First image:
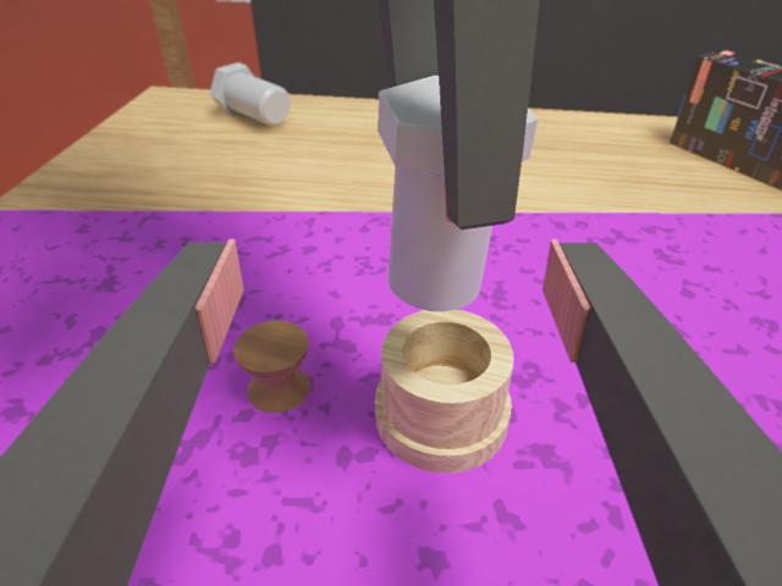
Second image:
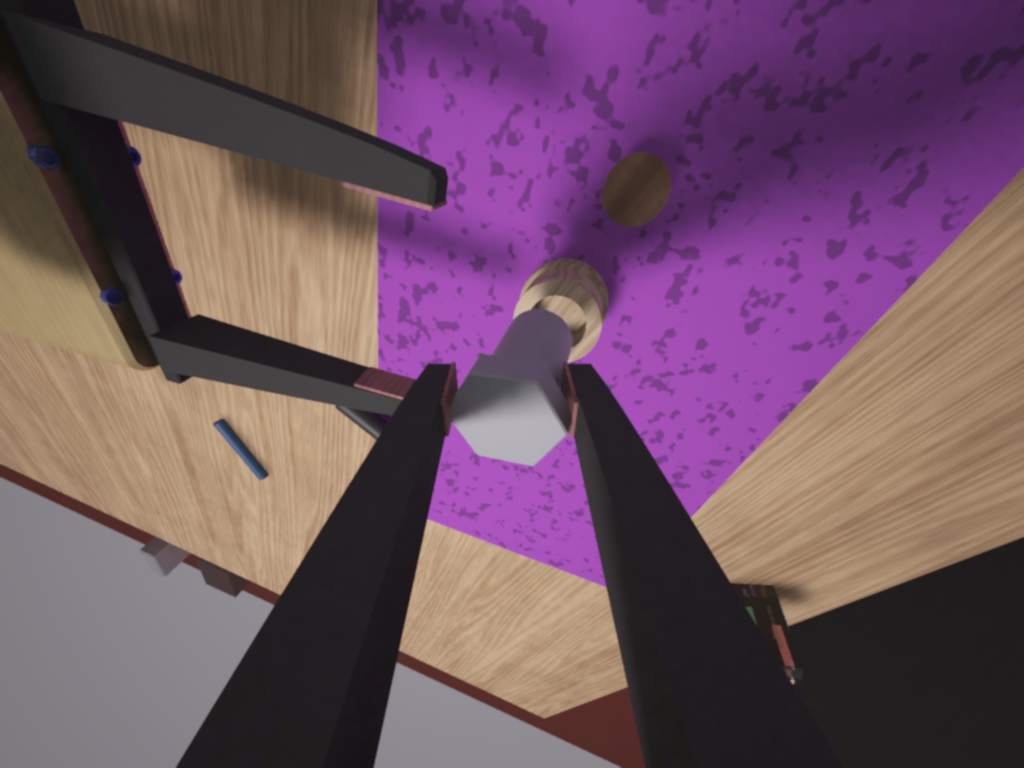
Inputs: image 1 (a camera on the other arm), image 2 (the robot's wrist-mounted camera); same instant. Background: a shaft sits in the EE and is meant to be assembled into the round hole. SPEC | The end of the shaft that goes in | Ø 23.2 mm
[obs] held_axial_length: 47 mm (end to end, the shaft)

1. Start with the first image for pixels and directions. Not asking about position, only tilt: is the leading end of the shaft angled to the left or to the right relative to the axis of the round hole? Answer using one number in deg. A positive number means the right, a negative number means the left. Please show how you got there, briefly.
Leading end at (433, 286)
20 mm back along its center line: (441, 219)
If it were straight, that would be at (437, 218)
The difference has a component of 4.6 px to the right
At about 4.36 px/mm, that's 4.6 / 4.36 = 1.1 mm
Its rear end leans asin(1.1 / 20) = 3° that way, so its leading end points to the left
So: -3
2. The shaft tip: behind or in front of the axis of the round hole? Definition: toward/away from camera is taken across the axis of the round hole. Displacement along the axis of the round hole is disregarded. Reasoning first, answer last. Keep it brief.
The first image: leading end at (433, 286), round hole at (446, 351)
The second image: leading end at (540, 337), round hole at (556, 324)
Let g be the gap along the axis, d the offset away from the first image's camera, and s the offset to the right in the first image
s ≈ -4.9 mm
In the first image it looks 15.8 mm out along the axis: 0.71 g + 0.7 d + 0.01 s = 15.8
In the second image it looks -3.7 mm across the axis (right is positive): 1.0 d - 0.09 s = -3.7
Solving: g = 26.4 mm, d = -4.1 mm
So: In front
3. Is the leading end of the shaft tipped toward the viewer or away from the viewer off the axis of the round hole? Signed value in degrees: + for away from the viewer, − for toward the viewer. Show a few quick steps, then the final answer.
If it were straight, the shaft would be seen about 52° from end-on
It's seen about 52° from end-on
Its rear end leans 52 - 52 = 0°
So: 0
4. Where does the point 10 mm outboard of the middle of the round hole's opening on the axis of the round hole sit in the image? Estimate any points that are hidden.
(449, 325)
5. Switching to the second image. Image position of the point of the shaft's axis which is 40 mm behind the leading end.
(511, 405)
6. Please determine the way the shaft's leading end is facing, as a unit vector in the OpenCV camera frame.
[0.27, -0.58, 0.77]
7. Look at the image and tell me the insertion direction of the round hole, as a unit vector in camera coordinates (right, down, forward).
[0.25, -0.54, 0.80]
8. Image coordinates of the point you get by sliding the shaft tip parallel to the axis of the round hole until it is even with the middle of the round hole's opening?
(551, 310)
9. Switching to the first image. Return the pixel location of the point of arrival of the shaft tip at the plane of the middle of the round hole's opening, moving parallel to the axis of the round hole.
(428, 360)
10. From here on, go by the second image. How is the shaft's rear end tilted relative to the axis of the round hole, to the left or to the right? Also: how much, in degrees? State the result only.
0°
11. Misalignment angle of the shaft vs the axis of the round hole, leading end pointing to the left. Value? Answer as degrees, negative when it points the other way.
0
